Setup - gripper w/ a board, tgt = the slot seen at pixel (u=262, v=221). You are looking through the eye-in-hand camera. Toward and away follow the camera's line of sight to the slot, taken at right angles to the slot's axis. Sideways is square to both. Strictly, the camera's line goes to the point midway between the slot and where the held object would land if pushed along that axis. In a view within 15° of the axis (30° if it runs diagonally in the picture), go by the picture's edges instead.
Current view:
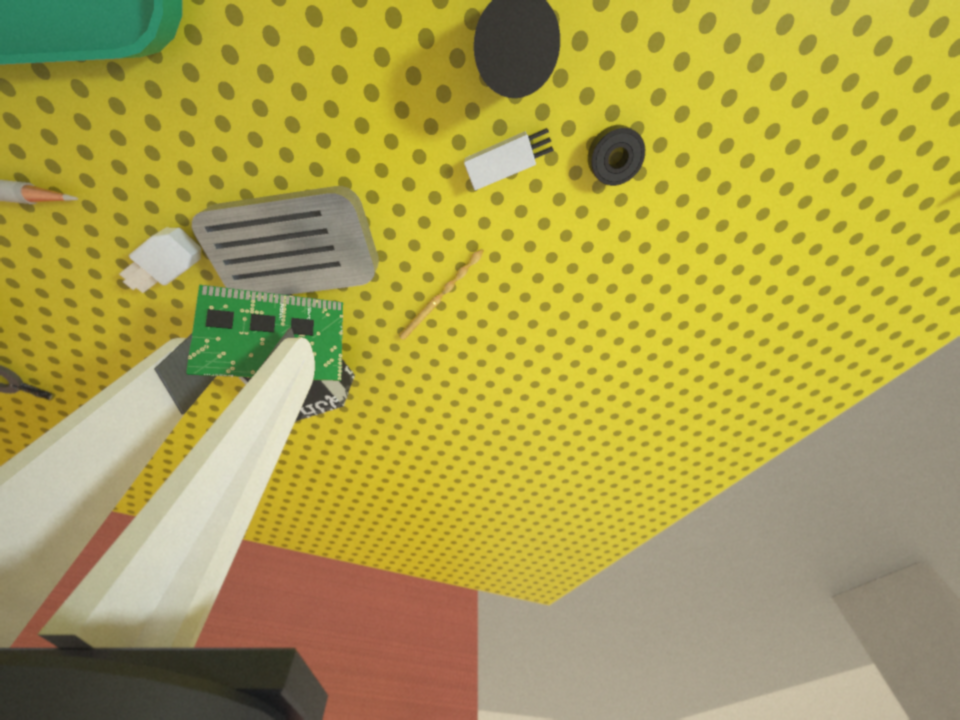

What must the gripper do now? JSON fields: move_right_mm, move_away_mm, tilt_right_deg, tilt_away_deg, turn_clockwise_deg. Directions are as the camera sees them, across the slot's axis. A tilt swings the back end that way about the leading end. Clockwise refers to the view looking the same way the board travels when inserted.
{"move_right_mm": -22.0, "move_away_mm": -3.1, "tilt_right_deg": -29, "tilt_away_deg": -21, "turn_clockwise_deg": -32}
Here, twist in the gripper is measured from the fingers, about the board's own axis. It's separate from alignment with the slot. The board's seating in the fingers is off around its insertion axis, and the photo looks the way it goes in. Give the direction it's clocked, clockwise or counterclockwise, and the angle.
clockwise, 26°
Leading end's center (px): (276, 294)
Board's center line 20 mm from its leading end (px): (272, 341)
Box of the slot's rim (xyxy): [203, 210, 321, 232]
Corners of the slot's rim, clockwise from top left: (203, 227), (319, 210), (321, 216), (206, 232)
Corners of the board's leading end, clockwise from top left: (201, 284), (341, 301), (341, 303), (201, 286)
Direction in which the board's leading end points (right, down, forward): [-0.07, -0.95, 0.29]
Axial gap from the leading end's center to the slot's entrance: 29.3 mm
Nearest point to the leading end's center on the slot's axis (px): (229, 249)
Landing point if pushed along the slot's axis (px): (301, 263)
